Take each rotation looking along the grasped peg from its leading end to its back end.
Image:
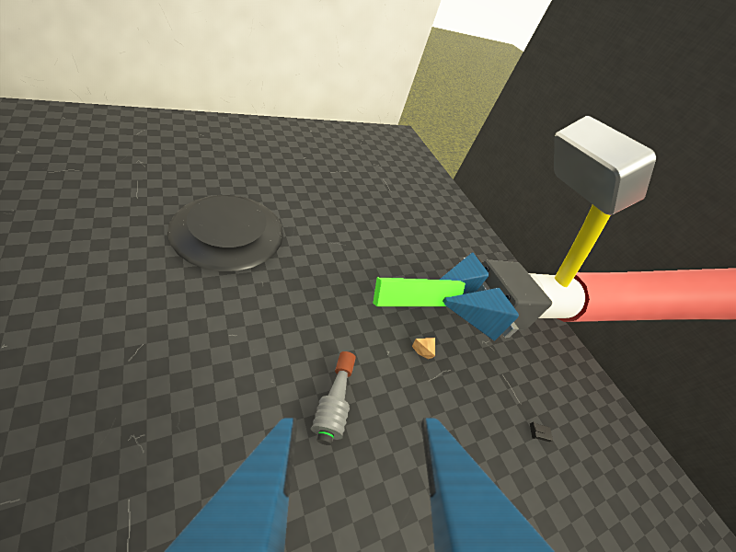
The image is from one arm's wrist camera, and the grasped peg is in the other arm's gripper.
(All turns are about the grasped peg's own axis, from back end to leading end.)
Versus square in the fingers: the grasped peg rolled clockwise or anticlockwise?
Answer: anticlockwise
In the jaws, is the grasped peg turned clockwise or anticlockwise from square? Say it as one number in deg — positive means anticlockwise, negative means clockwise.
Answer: +29.3
